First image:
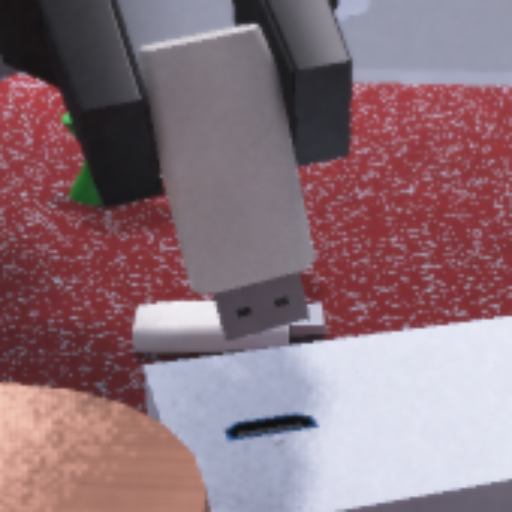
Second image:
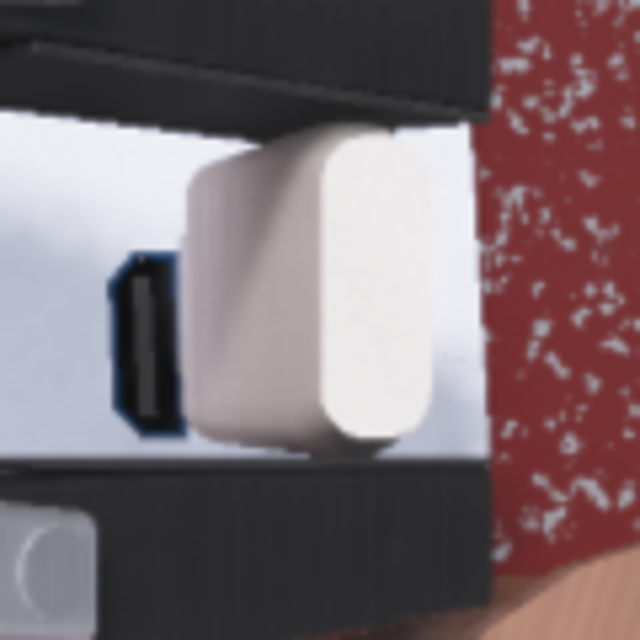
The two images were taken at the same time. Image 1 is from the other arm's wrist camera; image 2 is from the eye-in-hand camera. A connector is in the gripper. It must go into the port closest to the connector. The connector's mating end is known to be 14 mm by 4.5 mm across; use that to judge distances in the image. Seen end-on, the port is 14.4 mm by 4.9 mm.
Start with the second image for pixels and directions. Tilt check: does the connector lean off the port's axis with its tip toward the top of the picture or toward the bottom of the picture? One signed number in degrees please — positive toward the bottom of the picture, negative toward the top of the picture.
-9
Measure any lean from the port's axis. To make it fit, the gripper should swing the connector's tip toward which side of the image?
Left
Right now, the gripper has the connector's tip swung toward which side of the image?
Right
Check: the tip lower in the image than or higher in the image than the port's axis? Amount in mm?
lower, 0.1 mm
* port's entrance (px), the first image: [270, 425]
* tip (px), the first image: [265, 326]
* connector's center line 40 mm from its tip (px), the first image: [210, 83]
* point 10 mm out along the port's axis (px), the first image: [267, 373]
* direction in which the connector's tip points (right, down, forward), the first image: [0.15, 0.91, 0.40]
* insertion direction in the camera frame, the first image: [-0.01, 0.92, 0.40]
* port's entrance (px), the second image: [147, 344]
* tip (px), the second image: [207, 305]
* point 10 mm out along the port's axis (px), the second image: [178, 323]
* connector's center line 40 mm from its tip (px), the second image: [346, 290]
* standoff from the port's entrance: 18.5 mm
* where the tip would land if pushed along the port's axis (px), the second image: [147, 345]
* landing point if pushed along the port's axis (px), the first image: [269, 425]
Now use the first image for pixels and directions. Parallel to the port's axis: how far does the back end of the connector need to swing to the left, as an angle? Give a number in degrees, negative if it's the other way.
-9
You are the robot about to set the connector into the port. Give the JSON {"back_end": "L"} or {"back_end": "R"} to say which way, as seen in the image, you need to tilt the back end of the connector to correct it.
{"back_end": "R"}
